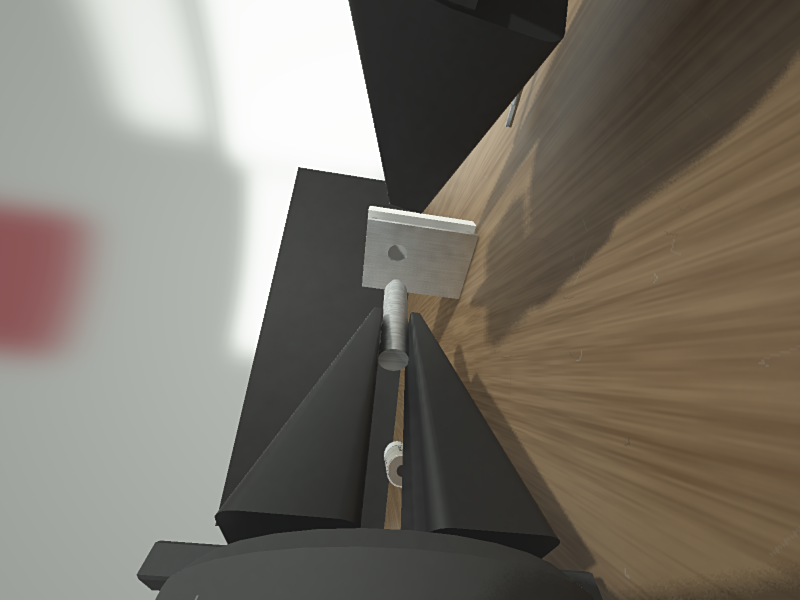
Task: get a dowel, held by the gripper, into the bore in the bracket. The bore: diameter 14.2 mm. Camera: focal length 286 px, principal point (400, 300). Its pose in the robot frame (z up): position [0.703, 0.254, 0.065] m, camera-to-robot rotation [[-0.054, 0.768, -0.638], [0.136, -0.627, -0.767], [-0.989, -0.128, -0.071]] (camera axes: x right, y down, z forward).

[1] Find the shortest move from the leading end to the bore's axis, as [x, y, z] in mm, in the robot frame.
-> [0.0, -0.1, 0.0]
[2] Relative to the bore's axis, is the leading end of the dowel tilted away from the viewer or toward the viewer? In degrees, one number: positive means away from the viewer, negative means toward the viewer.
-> 0
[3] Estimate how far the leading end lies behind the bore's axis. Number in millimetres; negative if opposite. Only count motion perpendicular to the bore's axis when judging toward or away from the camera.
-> -0.1
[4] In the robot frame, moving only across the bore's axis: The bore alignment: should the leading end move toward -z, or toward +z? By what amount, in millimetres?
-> 0.0 mm
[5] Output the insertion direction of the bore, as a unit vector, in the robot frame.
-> [-0.96, -0.29, 0.00]
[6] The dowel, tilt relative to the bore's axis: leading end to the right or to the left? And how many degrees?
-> 0°
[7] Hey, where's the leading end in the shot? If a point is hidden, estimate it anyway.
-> (396, 284)
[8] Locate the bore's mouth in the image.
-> (397, 253)
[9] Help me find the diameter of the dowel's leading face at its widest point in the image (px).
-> 12 px
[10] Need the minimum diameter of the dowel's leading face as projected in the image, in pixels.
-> 10 px
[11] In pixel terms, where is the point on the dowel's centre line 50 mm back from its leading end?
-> (394, 339)
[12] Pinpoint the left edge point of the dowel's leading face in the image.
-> (390, 284)
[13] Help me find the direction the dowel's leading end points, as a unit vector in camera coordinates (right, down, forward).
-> [0.01, -0.56, 0.83]
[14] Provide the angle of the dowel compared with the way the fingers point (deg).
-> 1°
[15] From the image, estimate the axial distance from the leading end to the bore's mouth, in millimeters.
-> 44.3 mm
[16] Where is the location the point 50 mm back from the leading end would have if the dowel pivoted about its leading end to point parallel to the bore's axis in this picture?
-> (393, 339)
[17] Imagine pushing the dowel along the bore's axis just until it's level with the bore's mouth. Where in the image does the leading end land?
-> (397, 253)
